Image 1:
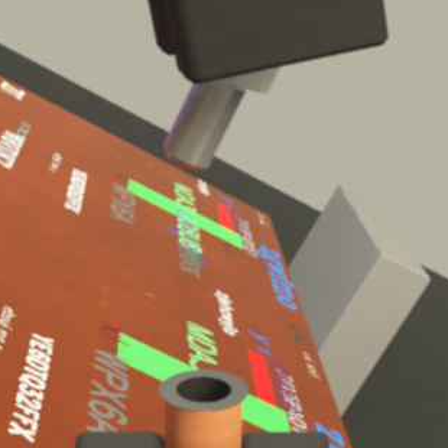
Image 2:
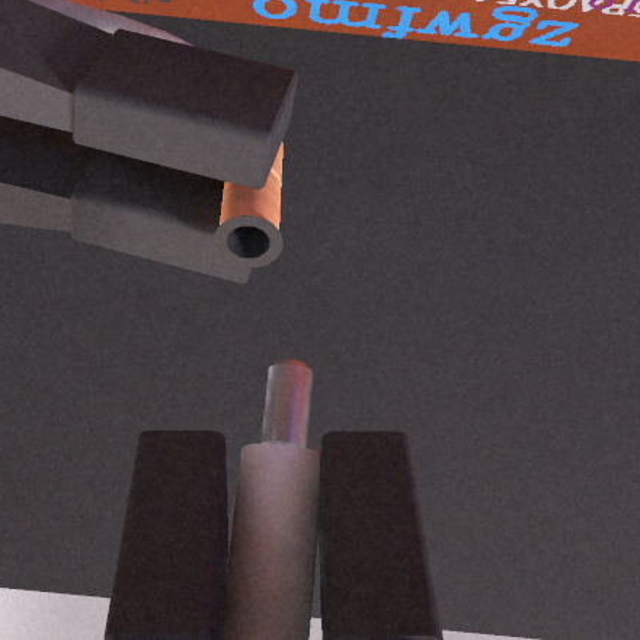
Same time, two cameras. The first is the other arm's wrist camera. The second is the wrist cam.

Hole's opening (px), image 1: (203, 389)
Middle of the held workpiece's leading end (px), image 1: (182, 162)
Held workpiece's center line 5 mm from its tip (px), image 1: (202, 121)
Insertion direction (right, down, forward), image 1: [-0.01, 0.96, 0.29]
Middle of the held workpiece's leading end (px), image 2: (291, 364)
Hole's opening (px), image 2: (248, 242)
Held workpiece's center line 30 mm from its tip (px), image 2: (265, 623)
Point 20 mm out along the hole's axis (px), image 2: (239, 346)
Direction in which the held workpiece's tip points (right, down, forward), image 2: [0.11, -0.91, 0.40]
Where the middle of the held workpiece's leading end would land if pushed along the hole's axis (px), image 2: (295, 234)
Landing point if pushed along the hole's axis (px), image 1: (181, 364)
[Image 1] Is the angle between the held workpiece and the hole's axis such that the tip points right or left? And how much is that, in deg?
Left, 25 deg
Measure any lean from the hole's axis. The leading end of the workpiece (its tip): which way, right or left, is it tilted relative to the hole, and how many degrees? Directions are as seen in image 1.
Left, 25°
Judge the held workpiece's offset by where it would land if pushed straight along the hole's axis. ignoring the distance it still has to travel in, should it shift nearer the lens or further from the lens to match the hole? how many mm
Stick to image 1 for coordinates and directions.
nearer the lens, 6.4 mm
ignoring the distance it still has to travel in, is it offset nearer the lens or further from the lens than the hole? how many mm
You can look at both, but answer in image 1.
further from the lens, 6.4 mm
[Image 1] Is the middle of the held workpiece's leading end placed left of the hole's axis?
Yes
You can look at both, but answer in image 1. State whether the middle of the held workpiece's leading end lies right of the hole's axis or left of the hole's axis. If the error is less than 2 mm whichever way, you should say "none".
Left
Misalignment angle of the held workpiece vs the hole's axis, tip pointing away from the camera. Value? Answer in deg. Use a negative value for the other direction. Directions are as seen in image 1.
1
